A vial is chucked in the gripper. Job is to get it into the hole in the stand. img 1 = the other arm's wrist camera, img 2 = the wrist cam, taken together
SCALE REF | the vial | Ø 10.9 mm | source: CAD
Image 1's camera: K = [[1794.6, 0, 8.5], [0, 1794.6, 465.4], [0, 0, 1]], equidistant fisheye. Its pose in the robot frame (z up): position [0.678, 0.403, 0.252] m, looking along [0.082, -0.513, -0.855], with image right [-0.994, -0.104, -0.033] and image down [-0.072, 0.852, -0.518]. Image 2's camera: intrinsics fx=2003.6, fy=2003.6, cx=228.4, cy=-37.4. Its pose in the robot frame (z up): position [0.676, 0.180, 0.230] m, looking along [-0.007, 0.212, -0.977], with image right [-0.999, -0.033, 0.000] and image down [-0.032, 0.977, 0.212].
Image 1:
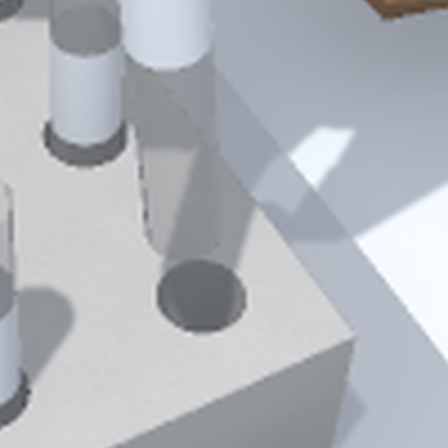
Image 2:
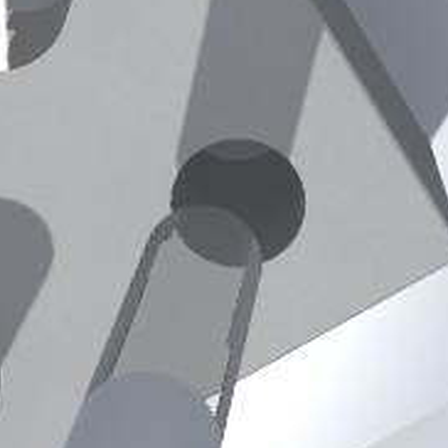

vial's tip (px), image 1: (184, 234)
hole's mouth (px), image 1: (201, 296)
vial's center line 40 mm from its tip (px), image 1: (167, 30)
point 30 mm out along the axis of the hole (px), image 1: (213, 162)
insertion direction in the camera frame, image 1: [0.03, 0.52, 0.85]
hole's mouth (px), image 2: (238, 203)
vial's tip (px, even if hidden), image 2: (204, 257)
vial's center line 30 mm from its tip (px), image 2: (162, 392)
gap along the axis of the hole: 14.6 mm
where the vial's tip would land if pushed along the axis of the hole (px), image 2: (206, 205)
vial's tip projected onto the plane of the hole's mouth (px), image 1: (180, 296)
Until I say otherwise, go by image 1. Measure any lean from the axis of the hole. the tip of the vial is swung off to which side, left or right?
right
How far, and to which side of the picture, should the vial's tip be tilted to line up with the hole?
6° to the left
